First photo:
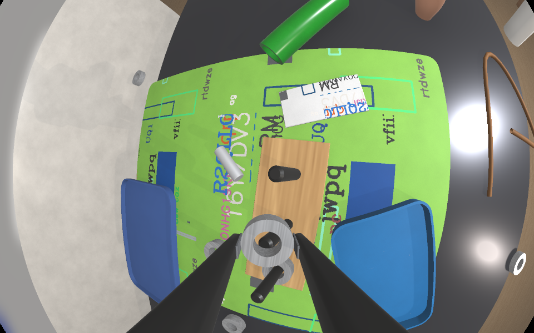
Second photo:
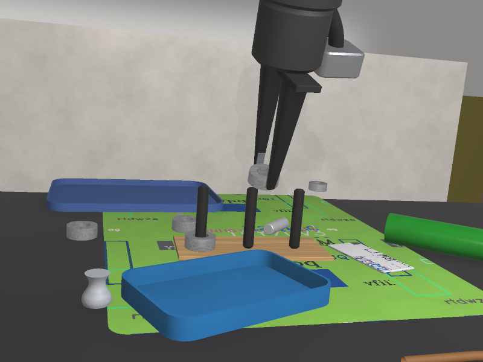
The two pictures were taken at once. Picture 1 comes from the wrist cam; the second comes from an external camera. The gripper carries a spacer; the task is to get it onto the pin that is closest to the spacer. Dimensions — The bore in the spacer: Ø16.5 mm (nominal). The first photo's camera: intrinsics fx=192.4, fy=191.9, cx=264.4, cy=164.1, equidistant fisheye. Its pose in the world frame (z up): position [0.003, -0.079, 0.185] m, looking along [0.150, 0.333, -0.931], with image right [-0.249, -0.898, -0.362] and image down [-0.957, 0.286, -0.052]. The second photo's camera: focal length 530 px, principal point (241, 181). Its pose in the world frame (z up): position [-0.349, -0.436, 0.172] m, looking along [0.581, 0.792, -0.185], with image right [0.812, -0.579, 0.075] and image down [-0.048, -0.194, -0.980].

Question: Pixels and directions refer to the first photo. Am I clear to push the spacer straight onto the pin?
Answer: No. Tilt the spacer's back end 21 degrees left and 3 degrees up in the image, pivoting on its leading end. Shift the spacer 0.44 cm left and 0.87 cm down in the image. Then guide it straight on.

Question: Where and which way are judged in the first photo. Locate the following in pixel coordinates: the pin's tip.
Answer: (264, 245)

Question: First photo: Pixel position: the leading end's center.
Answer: (267, 236)

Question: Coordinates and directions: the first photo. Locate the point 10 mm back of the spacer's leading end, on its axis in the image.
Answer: (267, 243)

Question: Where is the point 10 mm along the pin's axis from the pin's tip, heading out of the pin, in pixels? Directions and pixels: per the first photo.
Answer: (258, 250)

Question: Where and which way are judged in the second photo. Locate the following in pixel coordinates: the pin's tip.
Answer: (252, 187)

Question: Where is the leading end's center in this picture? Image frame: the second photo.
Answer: (262, 182)

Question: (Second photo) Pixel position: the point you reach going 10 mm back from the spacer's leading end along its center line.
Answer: (264, 173)

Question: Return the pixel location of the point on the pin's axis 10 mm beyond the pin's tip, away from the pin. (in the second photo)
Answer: (253, 177)

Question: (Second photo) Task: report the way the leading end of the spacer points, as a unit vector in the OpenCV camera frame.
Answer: [-0.14, 0.85, 0.51]

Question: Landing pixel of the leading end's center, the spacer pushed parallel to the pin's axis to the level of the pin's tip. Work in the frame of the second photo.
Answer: (262, 188)

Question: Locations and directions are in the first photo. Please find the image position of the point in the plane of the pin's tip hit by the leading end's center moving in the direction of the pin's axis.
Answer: (270, 234)

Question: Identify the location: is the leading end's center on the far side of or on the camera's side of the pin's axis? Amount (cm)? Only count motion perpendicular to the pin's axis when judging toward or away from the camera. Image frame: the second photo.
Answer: camera's side, 0.07 cm
